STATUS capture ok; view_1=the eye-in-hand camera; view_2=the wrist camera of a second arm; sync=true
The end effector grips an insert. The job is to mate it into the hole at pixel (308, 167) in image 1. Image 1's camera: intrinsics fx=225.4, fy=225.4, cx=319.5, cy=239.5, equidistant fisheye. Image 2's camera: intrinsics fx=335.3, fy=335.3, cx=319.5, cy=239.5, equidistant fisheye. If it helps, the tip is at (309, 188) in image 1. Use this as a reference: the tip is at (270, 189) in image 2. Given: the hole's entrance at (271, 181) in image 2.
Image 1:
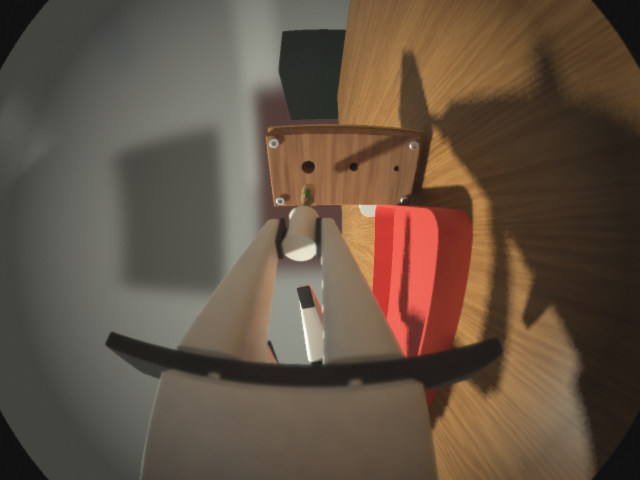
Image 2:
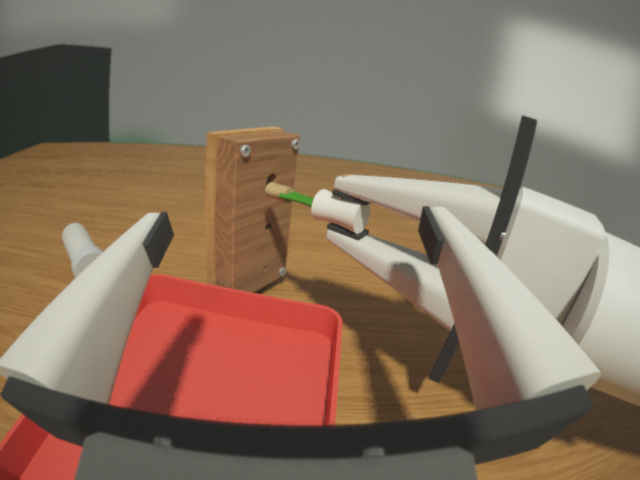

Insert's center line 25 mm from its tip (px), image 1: (305, 209)
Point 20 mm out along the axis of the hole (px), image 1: (307, 178)
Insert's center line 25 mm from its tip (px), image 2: (305, 200)
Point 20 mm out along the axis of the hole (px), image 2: (298, 190)
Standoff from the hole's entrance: 9.3 mm
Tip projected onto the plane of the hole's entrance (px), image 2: (258, 185)
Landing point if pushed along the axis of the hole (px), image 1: (309, 182)

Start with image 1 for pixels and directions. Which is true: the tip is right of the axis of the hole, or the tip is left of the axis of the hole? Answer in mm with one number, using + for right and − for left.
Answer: 1.7

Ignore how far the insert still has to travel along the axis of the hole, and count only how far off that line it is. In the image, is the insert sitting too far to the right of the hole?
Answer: Yes

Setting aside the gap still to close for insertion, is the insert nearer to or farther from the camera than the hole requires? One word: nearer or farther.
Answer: farther

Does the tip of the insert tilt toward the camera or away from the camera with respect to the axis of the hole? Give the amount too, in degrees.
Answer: 1° toward

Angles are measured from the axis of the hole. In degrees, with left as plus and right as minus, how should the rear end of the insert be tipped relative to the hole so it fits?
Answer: -3°

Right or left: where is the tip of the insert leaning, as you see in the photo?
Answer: right

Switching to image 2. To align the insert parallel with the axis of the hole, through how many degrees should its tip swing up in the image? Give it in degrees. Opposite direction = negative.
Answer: 2

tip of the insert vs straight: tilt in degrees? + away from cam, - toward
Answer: +2°

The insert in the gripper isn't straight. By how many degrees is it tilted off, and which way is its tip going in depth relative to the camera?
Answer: 2°, tip away from the camera
